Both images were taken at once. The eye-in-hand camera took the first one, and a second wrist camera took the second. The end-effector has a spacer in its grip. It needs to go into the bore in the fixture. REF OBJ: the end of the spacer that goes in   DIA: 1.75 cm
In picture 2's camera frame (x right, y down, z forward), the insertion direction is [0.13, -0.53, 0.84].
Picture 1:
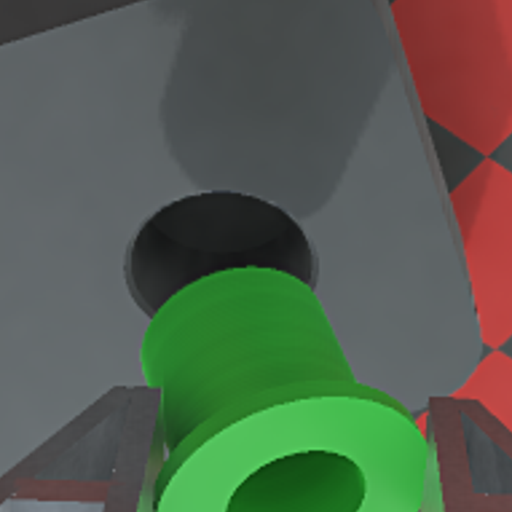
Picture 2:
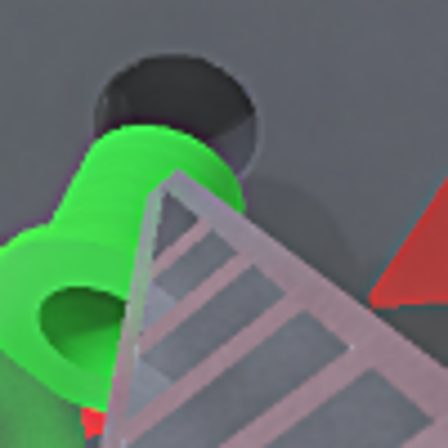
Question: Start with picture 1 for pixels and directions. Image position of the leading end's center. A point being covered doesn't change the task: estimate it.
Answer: (234, 342)
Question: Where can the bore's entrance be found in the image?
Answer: (221, 270)
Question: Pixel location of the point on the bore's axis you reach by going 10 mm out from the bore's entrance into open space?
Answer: (222, 336)
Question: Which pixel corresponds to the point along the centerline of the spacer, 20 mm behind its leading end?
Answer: (294, 498)
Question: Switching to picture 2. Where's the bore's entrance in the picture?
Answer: (177, 130)
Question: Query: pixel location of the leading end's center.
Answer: (162, 193)
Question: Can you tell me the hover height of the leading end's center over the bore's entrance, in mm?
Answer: 12 mm
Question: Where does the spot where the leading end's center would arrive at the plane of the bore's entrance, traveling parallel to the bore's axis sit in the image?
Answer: (174, 140)
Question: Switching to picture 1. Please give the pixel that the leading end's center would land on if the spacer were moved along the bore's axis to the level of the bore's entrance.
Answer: (233, 265)
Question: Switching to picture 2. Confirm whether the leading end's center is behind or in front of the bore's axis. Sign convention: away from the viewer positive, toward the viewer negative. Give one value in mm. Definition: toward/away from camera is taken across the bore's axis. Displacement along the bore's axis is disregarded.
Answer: 1
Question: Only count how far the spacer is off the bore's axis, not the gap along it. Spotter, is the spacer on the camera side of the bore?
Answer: No
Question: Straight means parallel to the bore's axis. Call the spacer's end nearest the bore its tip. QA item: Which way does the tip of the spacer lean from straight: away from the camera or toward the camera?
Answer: The tip leans 12° toward the camera.
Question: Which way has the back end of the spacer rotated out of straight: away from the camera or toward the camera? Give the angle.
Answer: Away from the camera, 12°
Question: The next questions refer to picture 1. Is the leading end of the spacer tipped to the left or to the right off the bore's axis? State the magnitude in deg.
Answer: Left, 14°
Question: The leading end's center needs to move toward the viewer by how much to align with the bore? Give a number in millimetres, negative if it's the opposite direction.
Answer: -1
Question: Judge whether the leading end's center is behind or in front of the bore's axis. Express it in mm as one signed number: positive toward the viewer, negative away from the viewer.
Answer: 1
